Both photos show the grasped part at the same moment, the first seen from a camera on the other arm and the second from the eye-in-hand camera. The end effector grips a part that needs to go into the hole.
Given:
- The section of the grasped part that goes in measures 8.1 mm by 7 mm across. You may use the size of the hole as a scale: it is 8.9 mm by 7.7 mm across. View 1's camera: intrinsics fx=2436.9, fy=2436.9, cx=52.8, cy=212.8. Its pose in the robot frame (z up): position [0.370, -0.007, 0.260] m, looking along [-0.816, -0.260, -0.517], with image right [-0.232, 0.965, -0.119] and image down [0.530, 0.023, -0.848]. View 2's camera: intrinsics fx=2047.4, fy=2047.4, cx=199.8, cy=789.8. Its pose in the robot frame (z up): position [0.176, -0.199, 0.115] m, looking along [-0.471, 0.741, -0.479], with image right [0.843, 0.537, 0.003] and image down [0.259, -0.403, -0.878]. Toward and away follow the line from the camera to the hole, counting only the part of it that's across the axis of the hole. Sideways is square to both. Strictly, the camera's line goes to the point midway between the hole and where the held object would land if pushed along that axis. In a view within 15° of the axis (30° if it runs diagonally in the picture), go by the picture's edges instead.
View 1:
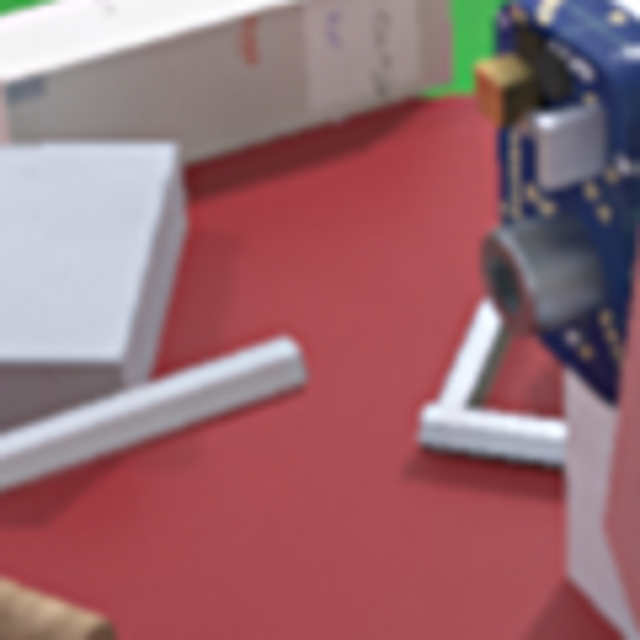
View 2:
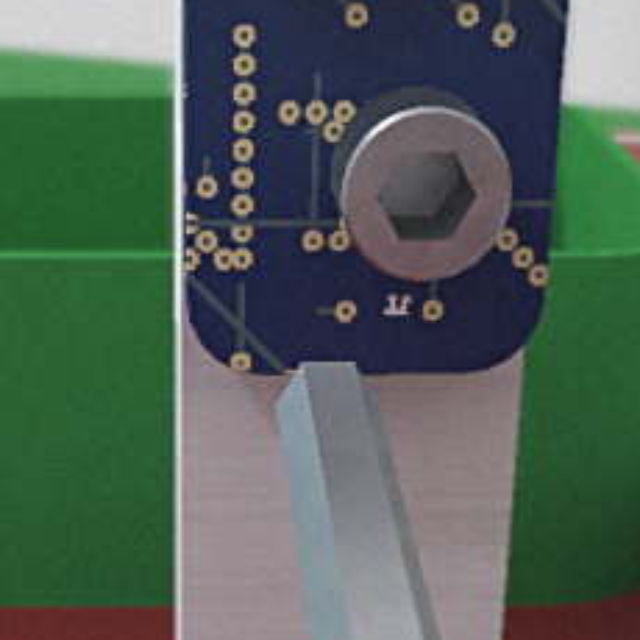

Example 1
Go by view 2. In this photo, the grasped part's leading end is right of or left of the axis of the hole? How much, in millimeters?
Left, 14.0 mm
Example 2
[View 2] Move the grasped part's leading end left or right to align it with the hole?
Right
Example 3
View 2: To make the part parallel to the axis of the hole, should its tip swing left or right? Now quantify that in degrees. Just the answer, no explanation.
Left, 1.6°
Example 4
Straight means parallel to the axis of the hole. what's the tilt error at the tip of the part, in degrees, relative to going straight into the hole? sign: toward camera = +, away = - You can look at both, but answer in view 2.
+1.7°
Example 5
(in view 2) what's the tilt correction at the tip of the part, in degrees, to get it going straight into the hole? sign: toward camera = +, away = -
-1.7°
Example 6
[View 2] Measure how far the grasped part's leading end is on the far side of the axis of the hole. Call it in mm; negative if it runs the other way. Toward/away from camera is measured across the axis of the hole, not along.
4.9
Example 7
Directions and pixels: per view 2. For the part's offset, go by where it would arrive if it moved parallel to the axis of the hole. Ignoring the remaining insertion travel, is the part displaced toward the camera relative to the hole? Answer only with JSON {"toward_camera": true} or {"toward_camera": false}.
{"toward_camera": false}
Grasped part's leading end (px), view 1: (297, 364)
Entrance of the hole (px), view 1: (505, 285)
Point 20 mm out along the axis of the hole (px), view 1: (372, 328)
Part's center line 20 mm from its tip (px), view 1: (164, 411)
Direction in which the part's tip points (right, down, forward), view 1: [0.93, -0.30, 0.21]
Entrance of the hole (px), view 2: (427, 196)
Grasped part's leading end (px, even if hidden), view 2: (326, 402)
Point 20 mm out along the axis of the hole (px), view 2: (459, 252)
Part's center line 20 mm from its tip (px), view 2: (346, 500)
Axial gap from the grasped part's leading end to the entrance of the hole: 26.5 mm
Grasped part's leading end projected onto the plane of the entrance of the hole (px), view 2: (301, 311)
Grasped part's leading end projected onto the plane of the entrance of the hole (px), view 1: (468, 309)
